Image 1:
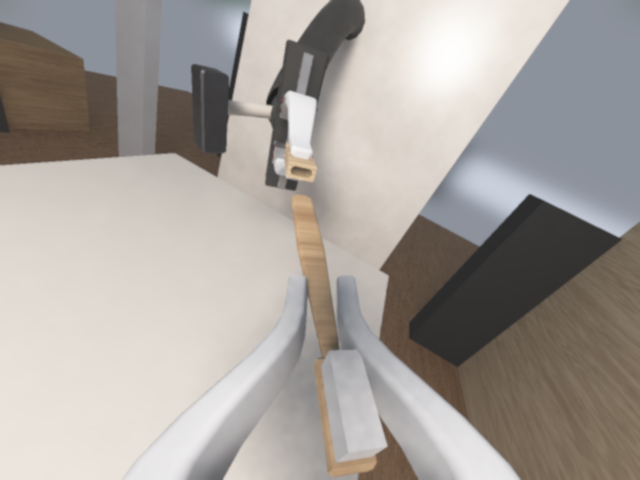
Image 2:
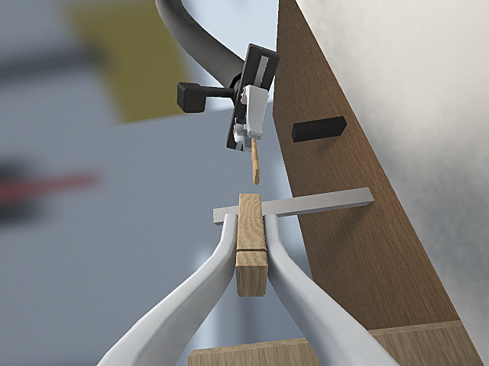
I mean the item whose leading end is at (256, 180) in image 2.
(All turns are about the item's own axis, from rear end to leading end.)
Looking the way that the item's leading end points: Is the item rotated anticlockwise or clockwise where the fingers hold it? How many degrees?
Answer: Clockwise, 14°

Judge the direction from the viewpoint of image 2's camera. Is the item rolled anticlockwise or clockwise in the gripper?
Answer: Anticlockwise

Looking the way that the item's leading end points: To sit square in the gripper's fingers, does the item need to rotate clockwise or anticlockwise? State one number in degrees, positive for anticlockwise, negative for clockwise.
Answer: 14
